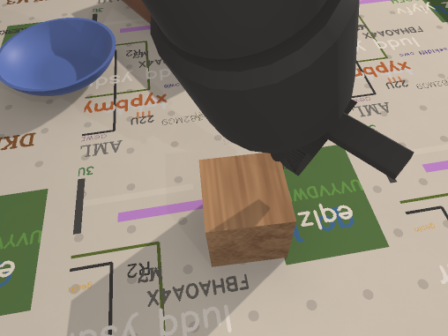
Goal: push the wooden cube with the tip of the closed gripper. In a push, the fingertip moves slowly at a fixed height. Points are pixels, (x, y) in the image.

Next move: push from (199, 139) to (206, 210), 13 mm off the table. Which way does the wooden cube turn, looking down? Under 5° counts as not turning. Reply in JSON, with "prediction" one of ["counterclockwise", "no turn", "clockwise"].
{"prediction": "counterclockwise"}
